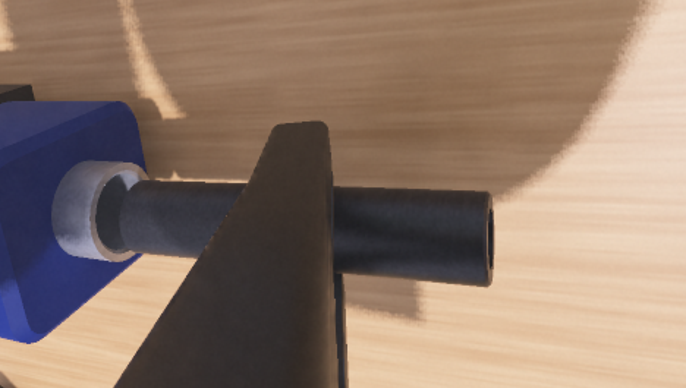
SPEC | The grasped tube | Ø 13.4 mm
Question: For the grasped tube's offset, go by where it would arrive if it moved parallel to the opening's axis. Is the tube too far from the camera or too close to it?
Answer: Too far from the camera, by 2.4 mm.
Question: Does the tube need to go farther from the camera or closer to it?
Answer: Closer to the camera, by 2.4 mm.
